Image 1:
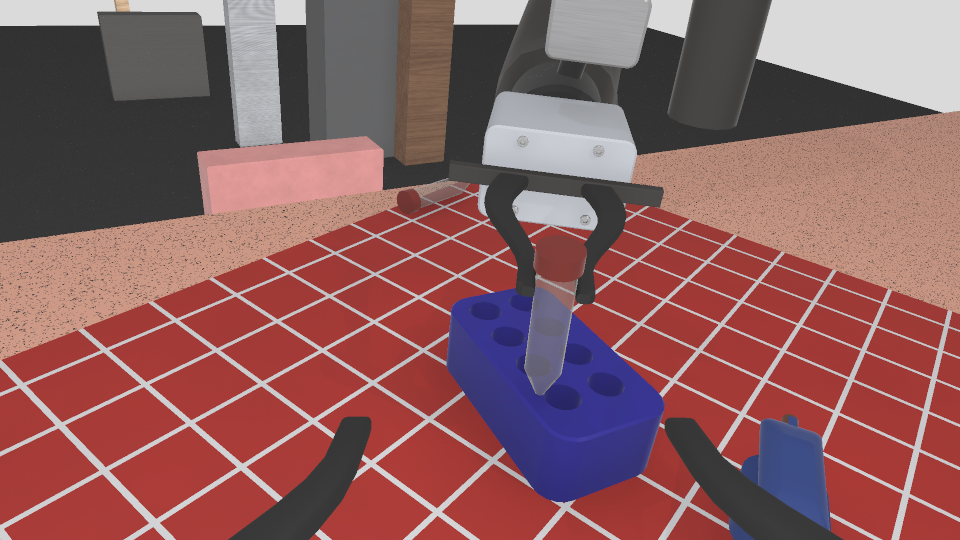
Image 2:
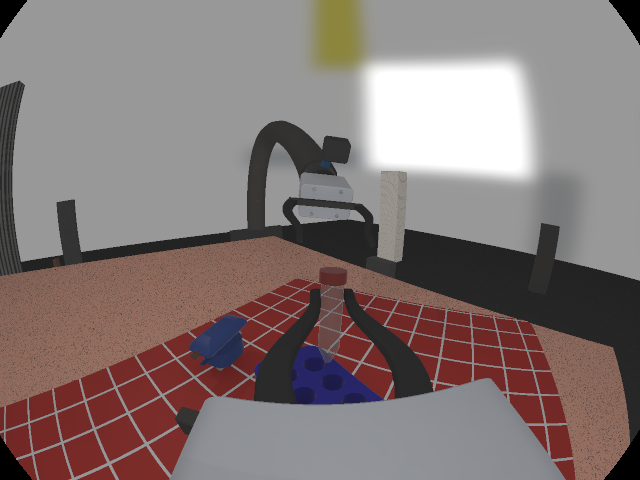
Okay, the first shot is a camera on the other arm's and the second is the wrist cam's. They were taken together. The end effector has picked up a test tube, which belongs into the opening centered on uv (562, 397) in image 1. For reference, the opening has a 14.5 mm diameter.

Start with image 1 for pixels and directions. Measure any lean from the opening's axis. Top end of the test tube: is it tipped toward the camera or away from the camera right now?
toward
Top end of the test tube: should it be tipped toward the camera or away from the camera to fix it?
away
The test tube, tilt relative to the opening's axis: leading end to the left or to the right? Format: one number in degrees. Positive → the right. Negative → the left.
1
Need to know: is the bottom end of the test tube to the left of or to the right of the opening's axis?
left
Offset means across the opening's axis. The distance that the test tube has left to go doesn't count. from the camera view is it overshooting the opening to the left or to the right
to the left
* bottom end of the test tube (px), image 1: [539, 392]
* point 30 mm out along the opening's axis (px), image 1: [576, 332]
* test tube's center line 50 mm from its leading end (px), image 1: [555, 285]
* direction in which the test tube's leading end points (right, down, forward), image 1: [-0.05, 0.81, 0.58]
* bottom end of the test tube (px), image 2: [327, 361]
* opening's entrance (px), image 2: [314, 364]
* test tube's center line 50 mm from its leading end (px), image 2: [332, 293]
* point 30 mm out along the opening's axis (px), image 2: [314, 328]
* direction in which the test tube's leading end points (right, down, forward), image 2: [-0.04, 0.99, 0.10]
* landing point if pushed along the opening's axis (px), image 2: [327, 363]
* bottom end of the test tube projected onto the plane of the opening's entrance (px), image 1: [539, 395]
